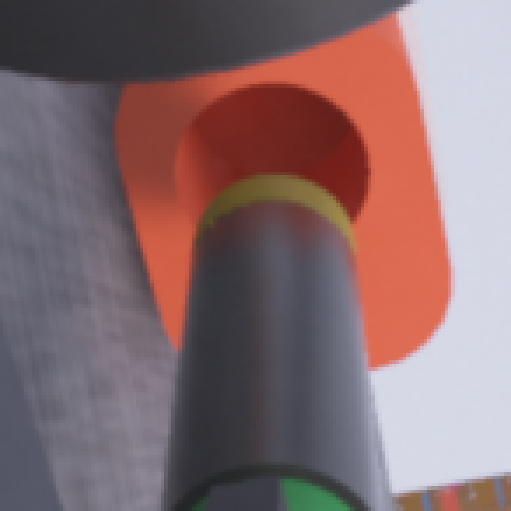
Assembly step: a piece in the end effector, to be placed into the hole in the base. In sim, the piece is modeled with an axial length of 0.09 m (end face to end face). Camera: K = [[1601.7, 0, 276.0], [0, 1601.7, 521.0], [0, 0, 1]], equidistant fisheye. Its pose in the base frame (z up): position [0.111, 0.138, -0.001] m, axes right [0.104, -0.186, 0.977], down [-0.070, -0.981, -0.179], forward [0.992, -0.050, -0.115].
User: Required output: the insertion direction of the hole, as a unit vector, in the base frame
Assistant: [0.87, 0.49, 0.00]
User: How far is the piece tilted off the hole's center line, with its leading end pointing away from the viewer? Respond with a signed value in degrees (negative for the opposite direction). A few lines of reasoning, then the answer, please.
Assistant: Leading end at (273, 247)
30 mm back along its center line: (272, 366)
If it were straight, that would be at (273, 366)
The difference has a component of 0.4 px toward the viewer
At about 9.17 px/mm, that's 0.4 / 9.17 = 0.0 mm
Its tail end leans asin(0.0 / 30) = 0° that way
=> 0
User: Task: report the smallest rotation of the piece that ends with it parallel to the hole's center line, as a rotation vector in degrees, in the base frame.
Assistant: [0, 0, 0]
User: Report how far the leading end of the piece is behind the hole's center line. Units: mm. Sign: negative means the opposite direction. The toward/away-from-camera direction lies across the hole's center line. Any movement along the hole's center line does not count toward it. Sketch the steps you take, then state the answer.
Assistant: Leading end at (273, 247), hole at (272, 174)
Gap along the axis ≈ 17.4 mm
Pushed straight in, it lands at (274, 192)
Its miss has a component of 18.0 px away from the viewer
Scale that way ≈ 7.56 px/mm
Offset = 18.0 / 7.56 = 2.4 mm
=> 2.4
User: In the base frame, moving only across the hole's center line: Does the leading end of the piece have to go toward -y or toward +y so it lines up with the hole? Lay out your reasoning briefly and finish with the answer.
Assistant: Move to the right ≈ -0.2 mm, along [0.11, -0.19, 0.98]
Move away from the viewer ≈ -2.4 mm, along [0.47, -0.85, -0.22]
y: -0.2 × -0.19 + -2.4 × -0.85 = 2.1 mm
=> +y
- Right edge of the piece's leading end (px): (345, 247)
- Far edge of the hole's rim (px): (272, 263)
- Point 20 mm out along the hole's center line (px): (272, 236)
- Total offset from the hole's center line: 2.4 mm
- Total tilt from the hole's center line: 0 deg
